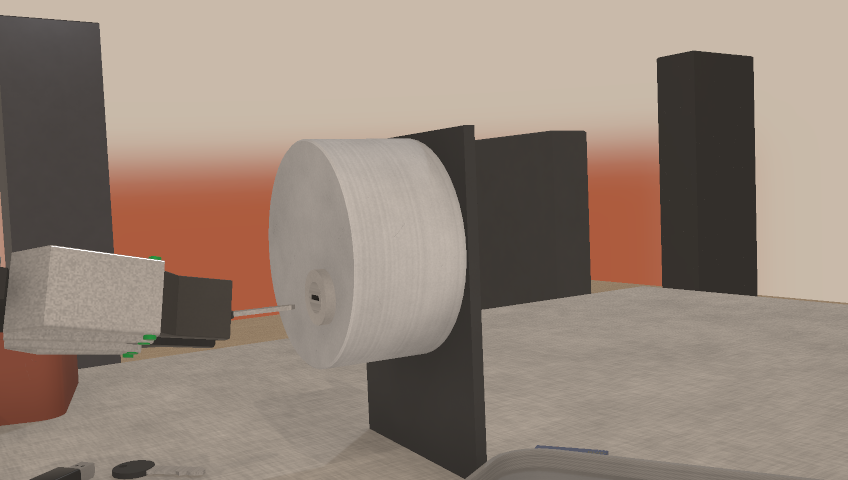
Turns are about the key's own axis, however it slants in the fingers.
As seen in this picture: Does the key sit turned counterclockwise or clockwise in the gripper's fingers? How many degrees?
12° clockwise
